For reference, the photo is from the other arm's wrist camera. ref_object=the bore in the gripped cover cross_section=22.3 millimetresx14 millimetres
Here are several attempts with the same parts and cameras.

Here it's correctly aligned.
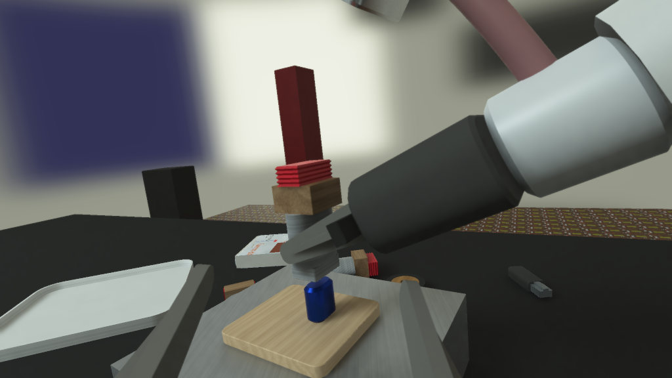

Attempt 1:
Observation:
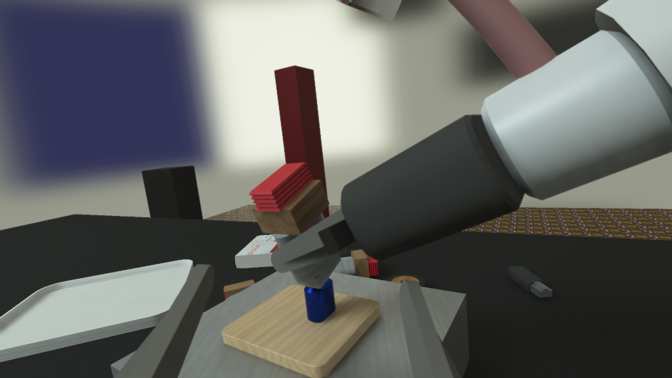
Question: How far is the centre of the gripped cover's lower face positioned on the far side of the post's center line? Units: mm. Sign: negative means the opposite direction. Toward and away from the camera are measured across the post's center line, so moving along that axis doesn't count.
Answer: -0.3

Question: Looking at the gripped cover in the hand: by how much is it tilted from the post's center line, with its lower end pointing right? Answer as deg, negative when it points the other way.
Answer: +14

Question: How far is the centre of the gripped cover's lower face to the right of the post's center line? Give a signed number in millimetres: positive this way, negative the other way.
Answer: +1.8

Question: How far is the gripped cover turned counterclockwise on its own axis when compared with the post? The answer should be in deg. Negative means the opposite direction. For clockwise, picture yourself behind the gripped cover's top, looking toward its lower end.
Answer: 0

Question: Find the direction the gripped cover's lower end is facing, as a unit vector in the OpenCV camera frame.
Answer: [0.30, 0.86, 0.42]

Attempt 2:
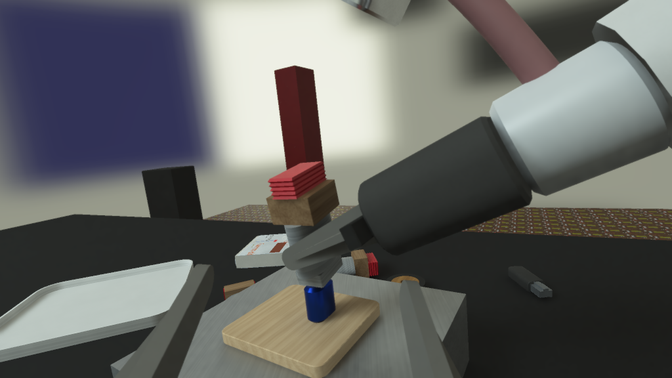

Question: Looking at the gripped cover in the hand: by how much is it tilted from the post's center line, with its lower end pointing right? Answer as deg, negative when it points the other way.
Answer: +6

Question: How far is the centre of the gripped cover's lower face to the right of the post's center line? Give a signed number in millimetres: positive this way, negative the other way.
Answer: +2.5

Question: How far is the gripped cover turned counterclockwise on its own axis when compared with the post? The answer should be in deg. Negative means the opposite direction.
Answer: +4

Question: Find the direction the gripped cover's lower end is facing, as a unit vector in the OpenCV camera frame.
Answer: [0.19, 0.94, 0.28]
